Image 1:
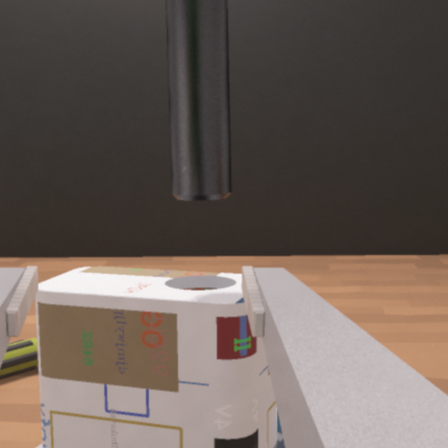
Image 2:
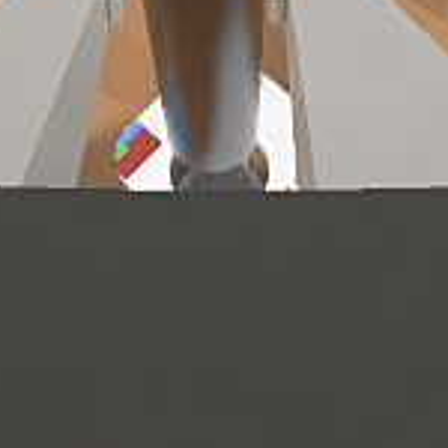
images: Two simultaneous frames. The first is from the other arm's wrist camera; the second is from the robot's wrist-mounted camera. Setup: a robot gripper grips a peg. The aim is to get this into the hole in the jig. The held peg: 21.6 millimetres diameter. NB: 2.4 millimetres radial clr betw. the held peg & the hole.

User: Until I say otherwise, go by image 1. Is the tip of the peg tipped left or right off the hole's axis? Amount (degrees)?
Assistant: right, 1°

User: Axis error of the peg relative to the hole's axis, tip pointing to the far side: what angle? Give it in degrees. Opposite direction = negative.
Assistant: -1

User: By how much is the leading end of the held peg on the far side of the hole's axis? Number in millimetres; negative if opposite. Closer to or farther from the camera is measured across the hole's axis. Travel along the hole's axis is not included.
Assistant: 0.3
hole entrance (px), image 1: (200, 282)
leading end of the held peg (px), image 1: (201, 198)
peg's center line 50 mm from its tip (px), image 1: (198, 56)
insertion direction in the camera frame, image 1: [0.02, 0.99, 0.17]
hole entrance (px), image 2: (219, 169)
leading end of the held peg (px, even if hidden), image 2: (212, 131)
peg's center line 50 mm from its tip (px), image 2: (207, 53)
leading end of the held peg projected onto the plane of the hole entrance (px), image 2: (215, 169)
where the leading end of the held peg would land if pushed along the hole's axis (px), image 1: (203, 282)
